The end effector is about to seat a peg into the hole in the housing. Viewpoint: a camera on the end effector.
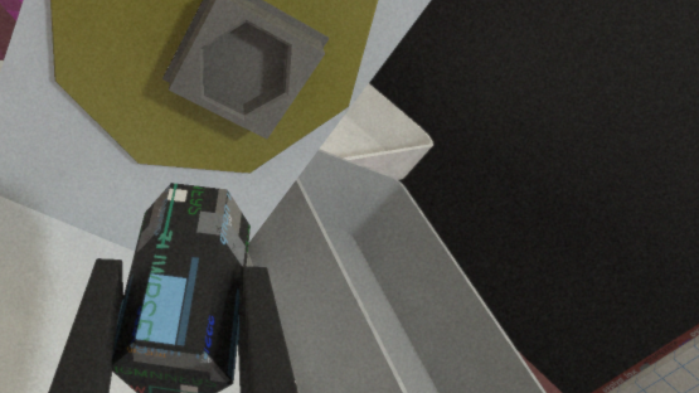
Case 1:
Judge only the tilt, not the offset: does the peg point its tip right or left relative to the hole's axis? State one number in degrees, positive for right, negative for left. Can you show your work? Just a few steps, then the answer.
Tip at (197, 217)
30 mm back along its center line: (179, 316)
If it were straight, that would be at (195, 298)
The difference has a component of 18.0 px left
At about 4.56 px/mm, that's 18.0 / 4.56 = 3.9 mm
Its tail end leans asin(3.9 / 30) = 7° that way, so its tip points right
So: +7
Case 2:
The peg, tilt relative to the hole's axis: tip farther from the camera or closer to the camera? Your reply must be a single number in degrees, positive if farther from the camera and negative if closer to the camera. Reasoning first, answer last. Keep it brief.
Tip at (197, 217)
30 mm back along its center line: (179, 316)
If it were straight, that would be at (195, 298)
The difference has a component of 19.5 px farther from the camera
At about 3.31 px/mm, that's 19.5 / 3.31 = 5.9 mm
Its tail end leans asin(5.9 / 30) = 11° that way, so its tip points closer to the camera
So: -11
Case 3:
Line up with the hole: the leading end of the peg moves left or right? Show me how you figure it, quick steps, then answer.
Tip at (197, 217), hole at (245, 72)
Gap along the axis ≈ 67.7 mm
Pushed straight in, it lands at (200, 100)
Its miss has a component of 45.9 px left
Scale that way ≈ 3.03 px/mm
Offset = 45.9 / 3.03 = 15.1 mm
So: Right
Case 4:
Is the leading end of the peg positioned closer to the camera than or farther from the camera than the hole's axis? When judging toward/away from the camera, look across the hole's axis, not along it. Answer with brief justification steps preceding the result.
Tip at (197, 217), hole at (245, 72)
Gap along the axis ≈ 67.7 mm
Pushed straight in, it lands at (200, 100)
Its miss has a component of 24.9 px farther from the camera
Scale that way ≈ 2.89 px/mm
Offset = 24.9 / 2.89 = 8.6 mm
So: Farther
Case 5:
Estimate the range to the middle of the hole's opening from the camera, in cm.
21.0 cm
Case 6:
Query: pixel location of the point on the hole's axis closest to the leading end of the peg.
(257, 185)
